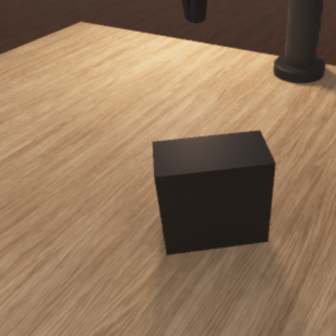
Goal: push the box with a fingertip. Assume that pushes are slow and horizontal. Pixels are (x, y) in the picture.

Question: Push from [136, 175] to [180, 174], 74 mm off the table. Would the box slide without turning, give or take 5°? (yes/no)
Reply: yes

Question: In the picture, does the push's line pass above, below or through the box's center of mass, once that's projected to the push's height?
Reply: Through it

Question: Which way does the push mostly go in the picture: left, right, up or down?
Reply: right
